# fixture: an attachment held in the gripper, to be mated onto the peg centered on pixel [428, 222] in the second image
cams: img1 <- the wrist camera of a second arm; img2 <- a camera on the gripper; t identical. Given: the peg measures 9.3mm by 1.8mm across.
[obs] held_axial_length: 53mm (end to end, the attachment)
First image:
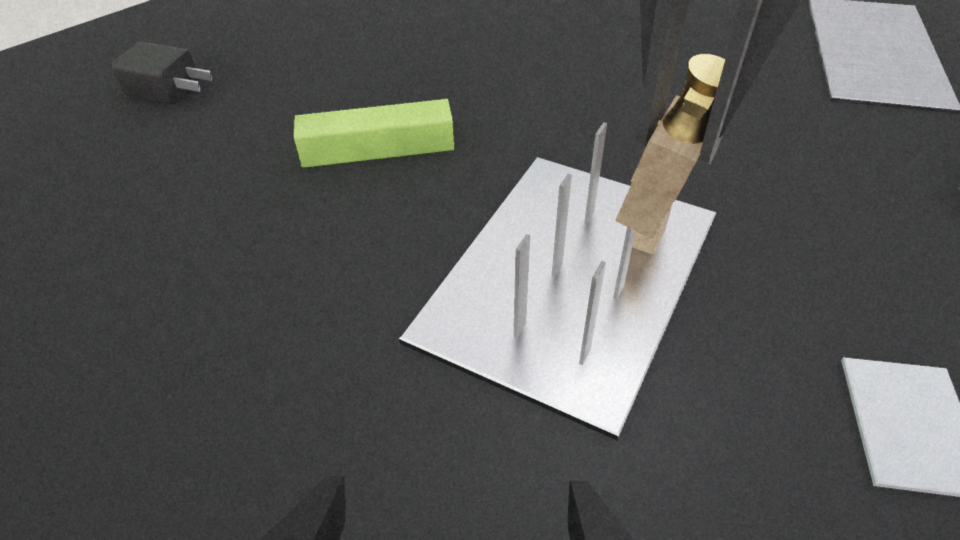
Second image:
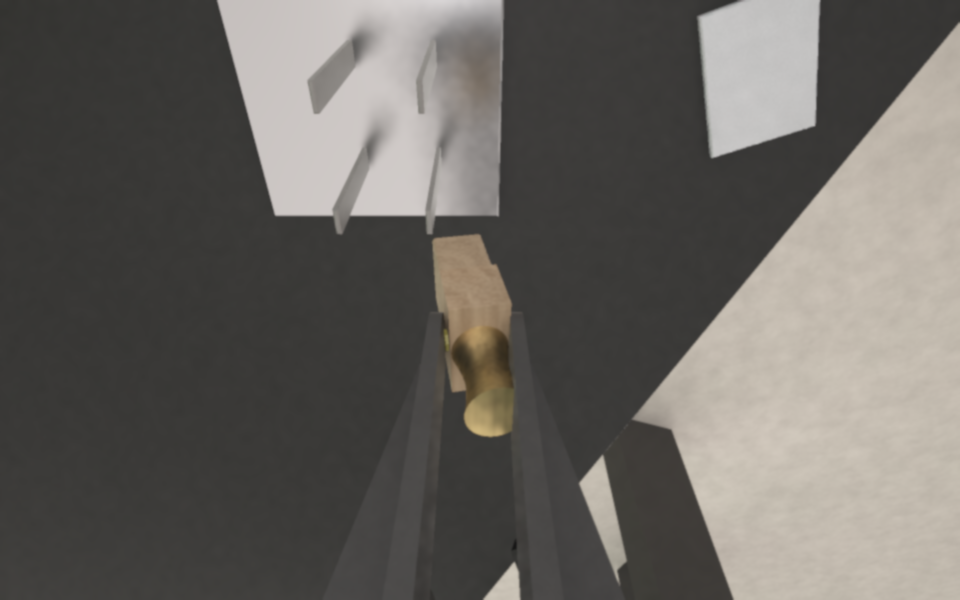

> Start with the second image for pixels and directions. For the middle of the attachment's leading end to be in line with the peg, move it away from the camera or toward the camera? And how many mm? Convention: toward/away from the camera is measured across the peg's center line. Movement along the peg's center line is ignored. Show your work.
The second image: leading end at (457, 268), peg at (428, 222)
The first image: leading end at (644, 210), peg at (599, 268)
Let g be the gap along the axis, d the offset away from the second image's camera, and s the offset to the right in the second image
s ≈ 10.1 mm
In the second image it looks 11.0 mm out along the axis: 0.49 g + 0.87 d - 0.05 s = 11.0
In the first image it looks 20.5 mm out along the axis: 0.68 g - 0.67 d - 0.28 s = 20.5
Solving: g = 30.4 mm, d = -3.9 mm
=> away, 3.9 mm
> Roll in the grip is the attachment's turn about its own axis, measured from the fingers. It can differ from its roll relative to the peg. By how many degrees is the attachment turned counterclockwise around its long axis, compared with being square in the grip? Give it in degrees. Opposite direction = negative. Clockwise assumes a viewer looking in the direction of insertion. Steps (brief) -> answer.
Across its leading end, its midline runs from (434, 270) to (480, 265)
Square in the fingers, that would run from (434, 270) to (480, 265)
So it's rolled about 0°
=> 0
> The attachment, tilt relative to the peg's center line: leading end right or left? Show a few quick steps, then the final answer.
Leading end at (457, 268)
50 mm back along its center line: (494, 401)
If it were straight, that would be at (449, 406)
The difference has a component of 44.2 px right
At about 4.94 px/mm, that's 44.2 / 4.94 = 8.9 mm
Its back end leans asin(8.9 / 50) = 10° that way, so its leading end points left
=> left
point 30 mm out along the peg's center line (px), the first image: (609, 206)
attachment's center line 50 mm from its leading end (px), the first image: (709, 80)
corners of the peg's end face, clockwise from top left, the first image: (601, 260), (605, 261), (596, 278), (592, 276)
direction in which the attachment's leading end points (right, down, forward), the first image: [-0.14, 0.61, 0.78]
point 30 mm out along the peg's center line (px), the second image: (420, 274)
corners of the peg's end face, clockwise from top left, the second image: (425, 210), (430, 210), (431, 234), (427, 234)
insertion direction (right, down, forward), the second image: [0.00, -0.61, 0.79]
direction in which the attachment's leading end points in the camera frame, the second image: [-0.18, -0.59, 0.79]
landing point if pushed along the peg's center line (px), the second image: (460, 215)
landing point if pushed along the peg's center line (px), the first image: (630, 274)
